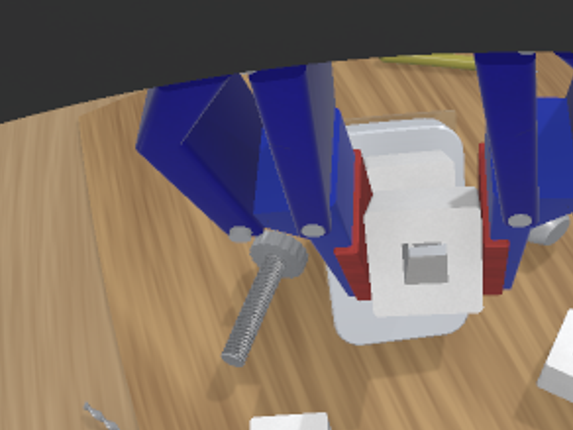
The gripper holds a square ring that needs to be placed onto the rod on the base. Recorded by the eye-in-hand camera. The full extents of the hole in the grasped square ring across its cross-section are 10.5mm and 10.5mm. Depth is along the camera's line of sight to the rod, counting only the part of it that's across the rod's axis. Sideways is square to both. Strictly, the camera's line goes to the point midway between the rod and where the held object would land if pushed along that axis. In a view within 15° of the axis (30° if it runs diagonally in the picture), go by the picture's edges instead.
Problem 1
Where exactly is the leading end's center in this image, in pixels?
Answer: (427, 237)

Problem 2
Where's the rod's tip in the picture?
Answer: (427, 232)

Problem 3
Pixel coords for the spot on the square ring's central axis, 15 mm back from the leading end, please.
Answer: (425, 256)

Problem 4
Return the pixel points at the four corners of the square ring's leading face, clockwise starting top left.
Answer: (372, 190), (477, 185), (479, 281), (381, 286)

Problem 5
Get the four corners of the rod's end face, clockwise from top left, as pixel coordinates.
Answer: (412, 221), (440, 218), (441, 244), (414, 247)

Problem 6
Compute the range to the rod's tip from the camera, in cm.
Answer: 17.7 cm

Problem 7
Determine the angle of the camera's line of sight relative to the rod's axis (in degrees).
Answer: 19.2°

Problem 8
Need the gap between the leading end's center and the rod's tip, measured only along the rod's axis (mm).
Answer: 4 mm

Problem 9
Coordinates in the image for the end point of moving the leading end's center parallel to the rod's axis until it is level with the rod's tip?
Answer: (425, 233)

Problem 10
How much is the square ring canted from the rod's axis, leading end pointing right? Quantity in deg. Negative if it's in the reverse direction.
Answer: 9.9

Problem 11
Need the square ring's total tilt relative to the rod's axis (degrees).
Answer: 10.4°
